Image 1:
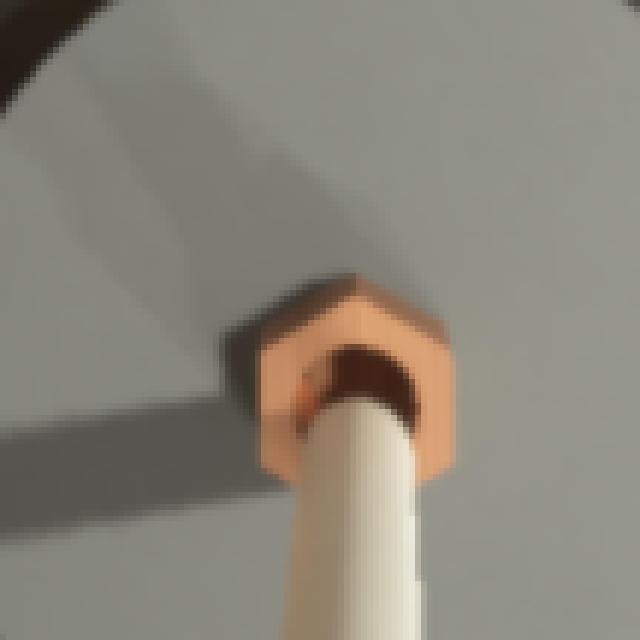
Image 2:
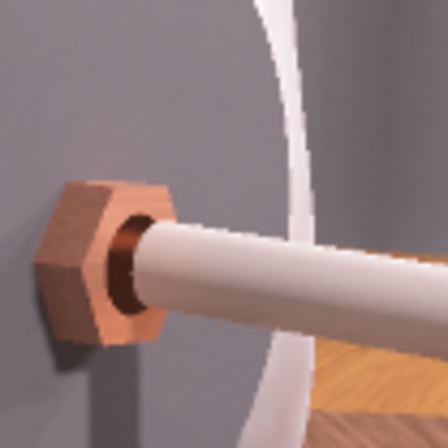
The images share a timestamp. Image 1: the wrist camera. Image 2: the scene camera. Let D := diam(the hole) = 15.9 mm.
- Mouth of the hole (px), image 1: (356, 408)
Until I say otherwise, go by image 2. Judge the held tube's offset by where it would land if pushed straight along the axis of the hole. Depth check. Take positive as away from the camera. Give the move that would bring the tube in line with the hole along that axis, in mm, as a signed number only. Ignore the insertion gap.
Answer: -5.5
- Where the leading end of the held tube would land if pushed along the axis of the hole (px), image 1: (356, 453)
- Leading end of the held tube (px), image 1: (356, 454)
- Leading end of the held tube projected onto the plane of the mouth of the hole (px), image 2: (156, 263)
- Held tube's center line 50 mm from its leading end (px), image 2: (435, 311)
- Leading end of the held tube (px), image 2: (158, 264)
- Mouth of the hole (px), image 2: (135, 264)
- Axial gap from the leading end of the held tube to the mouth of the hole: 0.4 mm
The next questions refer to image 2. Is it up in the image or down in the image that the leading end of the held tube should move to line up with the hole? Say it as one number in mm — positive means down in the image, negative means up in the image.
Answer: 0.6
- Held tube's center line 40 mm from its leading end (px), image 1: (350, 625)
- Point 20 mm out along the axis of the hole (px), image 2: (243, 279)
